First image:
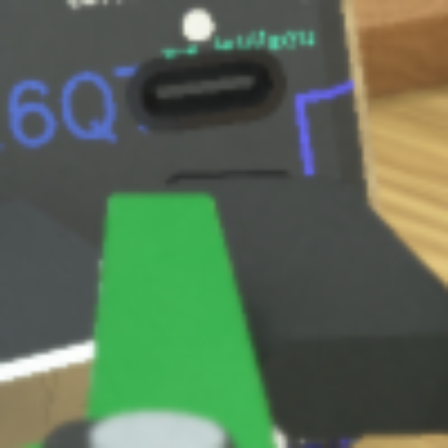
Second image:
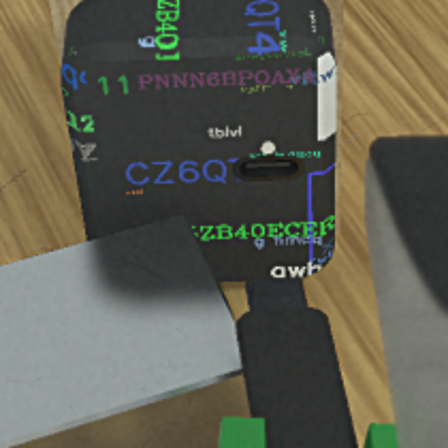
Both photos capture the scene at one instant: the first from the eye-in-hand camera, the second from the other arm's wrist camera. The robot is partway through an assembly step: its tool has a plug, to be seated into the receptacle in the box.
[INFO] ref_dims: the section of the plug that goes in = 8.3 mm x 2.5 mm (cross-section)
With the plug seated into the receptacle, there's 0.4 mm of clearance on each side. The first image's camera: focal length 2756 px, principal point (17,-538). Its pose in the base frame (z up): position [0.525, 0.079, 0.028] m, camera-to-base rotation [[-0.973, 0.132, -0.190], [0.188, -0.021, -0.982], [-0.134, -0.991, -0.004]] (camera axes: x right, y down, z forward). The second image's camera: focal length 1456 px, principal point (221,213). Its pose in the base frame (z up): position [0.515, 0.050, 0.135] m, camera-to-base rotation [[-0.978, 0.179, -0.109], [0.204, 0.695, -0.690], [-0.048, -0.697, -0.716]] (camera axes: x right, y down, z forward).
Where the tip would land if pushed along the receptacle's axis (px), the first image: (208,103)
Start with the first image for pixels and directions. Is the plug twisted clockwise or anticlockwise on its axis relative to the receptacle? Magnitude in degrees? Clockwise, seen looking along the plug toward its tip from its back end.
8° clockwise
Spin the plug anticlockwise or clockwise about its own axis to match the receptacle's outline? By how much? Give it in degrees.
8° anticlockwise
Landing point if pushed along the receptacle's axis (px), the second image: (269,173)
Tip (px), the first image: (230,191)
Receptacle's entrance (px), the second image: (268,168)
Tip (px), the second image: (273,282)
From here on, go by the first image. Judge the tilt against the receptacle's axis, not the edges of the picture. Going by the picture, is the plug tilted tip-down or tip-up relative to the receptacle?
tip-down
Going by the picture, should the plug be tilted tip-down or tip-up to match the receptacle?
tip-up
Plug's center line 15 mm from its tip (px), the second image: (290,365)
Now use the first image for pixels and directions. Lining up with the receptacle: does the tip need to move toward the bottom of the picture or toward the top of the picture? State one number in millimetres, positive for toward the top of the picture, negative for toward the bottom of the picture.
1.0
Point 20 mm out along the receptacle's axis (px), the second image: (272,267)
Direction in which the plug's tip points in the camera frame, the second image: [-0.13, -0.70, 0.70]
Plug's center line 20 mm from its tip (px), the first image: (300,282)
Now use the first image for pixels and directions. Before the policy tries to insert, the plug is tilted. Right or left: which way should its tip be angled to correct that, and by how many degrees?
Right, 7 degrees
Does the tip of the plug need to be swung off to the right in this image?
Yes.
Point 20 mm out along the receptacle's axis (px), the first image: (225,166)
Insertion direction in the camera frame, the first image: [0.01, -0.01, 1.00]
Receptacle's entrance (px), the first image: (206,89)
